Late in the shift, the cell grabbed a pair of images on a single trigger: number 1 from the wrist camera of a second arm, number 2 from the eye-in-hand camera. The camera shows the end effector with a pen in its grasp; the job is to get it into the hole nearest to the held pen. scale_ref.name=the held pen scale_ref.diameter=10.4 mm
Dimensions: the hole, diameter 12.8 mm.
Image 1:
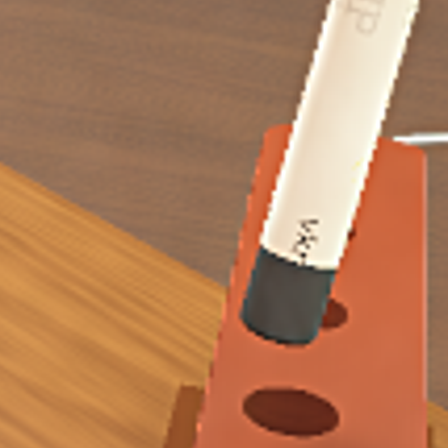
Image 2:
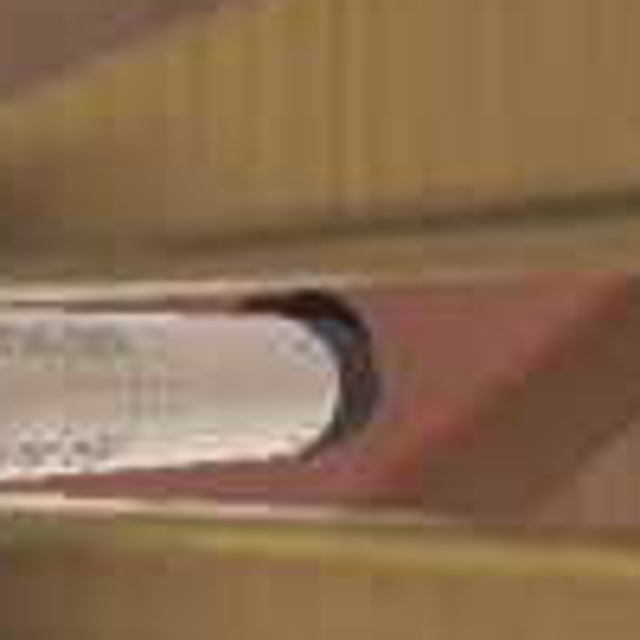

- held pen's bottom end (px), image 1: (275, 333)
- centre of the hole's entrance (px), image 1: (291, 411)
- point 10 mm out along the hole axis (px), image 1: (300, 343)
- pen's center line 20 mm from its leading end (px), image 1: (319, 187)
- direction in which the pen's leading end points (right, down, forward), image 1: [-0.26, 0.96, 0.13]
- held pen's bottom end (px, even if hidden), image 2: (317, 385)
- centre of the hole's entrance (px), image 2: (292, 362)
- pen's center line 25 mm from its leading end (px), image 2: (206, 388)
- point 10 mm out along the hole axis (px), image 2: (280, 361)
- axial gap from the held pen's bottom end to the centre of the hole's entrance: 11.3 mm
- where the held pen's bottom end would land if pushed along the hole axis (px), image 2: (329, 385)
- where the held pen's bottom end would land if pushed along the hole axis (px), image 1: (264, 410)

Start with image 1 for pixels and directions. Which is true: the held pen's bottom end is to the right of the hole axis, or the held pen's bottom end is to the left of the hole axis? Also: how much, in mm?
3.4 mm left

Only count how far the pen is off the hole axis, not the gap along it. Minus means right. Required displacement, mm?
-3.4 mm

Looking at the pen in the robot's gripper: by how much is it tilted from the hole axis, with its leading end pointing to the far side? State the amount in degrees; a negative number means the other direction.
-10

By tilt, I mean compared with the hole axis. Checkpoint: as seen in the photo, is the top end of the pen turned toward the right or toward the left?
right

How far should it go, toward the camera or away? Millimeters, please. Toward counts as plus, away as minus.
-0.9 mm
